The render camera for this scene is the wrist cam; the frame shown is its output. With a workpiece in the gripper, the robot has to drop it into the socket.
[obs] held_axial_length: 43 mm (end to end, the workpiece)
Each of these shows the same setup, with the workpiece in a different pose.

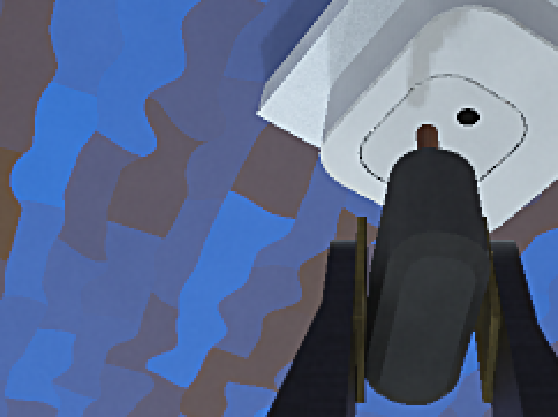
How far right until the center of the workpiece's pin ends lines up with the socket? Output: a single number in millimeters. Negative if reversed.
5.1
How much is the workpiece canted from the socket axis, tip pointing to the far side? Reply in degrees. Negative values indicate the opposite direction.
9.3
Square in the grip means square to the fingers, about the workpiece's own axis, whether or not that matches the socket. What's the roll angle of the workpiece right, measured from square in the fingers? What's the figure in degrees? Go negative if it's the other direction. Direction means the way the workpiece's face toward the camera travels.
9.8
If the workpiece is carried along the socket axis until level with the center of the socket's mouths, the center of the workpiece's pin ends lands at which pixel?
(418, 128)
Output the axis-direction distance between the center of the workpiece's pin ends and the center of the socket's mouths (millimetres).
12.9 mm

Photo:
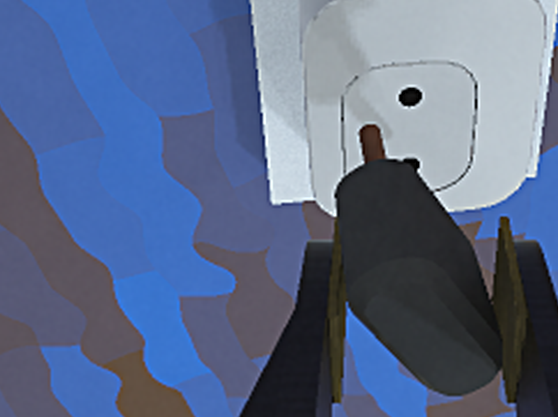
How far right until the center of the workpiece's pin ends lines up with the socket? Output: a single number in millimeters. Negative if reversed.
5.1
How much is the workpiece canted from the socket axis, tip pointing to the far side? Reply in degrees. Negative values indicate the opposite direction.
0.0
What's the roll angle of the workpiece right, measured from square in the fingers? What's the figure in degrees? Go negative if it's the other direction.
-29.5
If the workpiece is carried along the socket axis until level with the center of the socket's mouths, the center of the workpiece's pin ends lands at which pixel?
(386, 134)
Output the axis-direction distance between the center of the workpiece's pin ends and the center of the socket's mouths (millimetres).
8.5 mm

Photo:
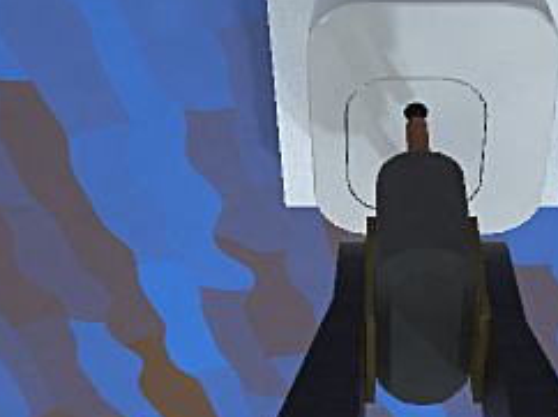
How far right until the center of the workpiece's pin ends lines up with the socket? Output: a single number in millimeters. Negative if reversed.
0.0
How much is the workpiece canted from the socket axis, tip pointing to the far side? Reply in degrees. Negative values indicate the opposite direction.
0.0
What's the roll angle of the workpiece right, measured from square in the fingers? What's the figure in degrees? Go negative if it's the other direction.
0.0
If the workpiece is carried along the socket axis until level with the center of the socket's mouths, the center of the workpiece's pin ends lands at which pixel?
(415, 148)
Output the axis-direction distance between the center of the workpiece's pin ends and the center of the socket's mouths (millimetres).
3.7 mm

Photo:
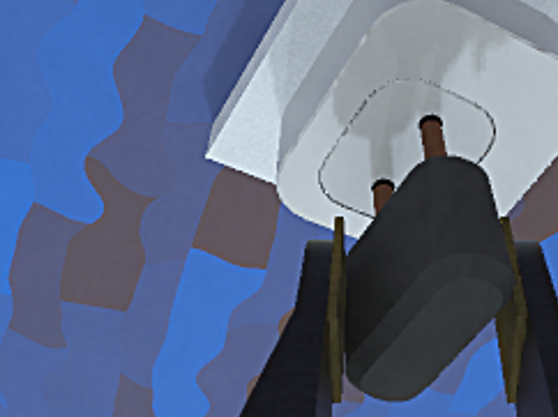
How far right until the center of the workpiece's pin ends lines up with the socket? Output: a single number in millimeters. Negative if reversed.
0.1
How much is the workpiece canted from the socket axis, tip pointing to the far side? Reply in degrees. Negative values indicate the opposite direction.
-0.3
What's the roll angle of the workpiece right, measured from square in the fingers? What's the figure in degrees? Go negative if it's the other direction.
30.5
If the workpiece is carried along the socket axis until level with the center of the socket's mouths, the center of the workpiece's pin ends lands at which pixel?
(406, 157)
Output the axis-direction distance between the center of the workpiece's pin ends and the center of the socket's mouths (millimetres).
0.6 mm

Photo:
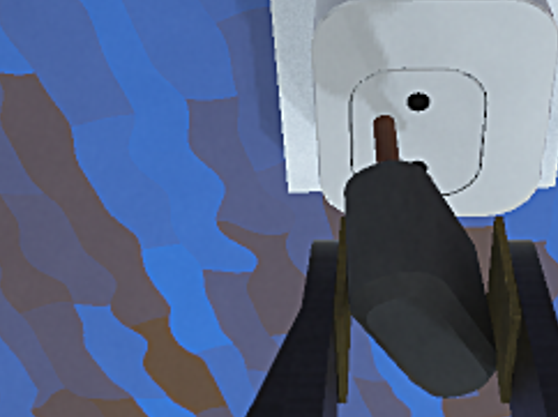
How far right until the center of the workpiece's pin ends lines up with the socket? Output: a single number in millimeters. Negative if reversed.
3.2
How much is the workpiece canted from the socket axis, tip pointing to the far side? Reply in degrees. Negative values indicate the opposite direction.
-4.3
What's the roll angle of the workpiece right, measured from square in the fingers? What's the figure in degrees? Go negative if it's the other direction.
-24.9
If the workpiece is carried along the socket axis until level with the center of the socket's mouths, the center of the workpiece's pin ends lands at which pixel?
(401, 123)
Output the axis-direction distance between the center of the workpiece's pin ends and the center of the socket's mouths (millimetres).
8.9 mm

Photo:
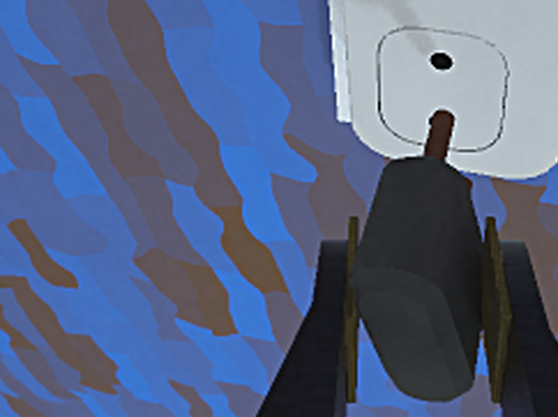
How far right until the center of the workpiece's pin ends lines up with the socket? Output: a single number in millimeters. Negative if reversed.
-5.7
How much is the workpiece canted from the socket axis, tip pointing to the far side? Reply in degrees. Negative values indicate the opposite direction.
-0.3
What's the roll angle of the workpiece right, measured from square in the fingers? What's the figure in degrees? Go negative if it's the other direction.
-14.6
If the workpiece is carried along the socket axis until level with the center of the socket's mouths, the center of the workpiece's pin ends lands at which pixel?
(468, 87)
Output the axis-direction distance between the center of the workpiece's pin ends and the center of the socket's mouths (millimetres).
18.9 mm

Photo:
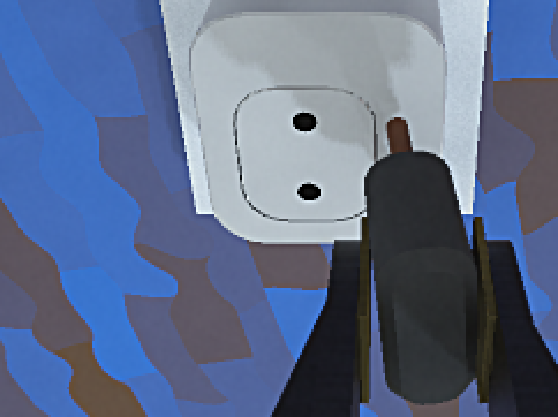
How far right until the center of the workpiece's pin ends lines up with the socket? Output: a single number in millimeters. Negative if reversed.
-19.3
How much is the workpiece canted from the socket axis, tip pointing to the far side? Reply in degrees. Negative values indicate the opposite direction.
0.7
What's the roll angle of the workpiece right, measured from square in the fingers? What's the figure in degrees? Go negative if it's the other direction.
-4.0
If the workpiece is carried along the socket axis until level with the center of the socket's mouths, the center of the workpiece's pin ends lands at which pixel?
(399, 153)
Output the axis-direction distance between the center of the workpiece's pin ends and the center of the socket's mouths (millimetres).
2.3 mm

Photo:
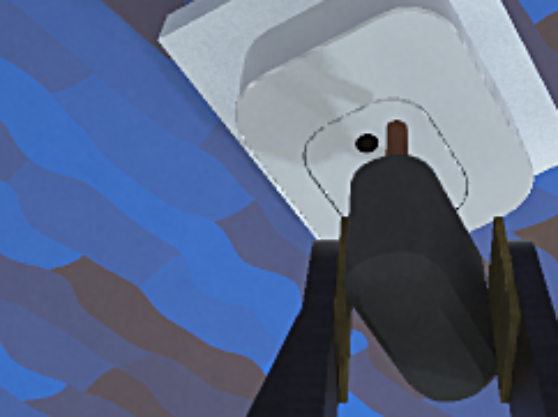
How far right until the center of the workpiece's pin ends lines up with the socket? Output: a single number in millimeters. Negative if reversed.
-6.3
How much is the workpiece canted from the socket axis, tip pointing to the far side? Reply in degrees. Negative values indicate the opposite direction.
-2.0
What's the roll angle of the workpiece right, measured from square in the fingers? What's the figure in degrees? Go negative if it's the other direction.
-24.8
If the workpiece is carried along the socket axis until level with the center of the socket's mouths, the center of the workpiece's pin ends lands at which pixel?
(412, 143)
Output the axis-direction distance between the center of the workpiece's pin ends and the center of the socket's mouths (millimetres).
5.8 mm
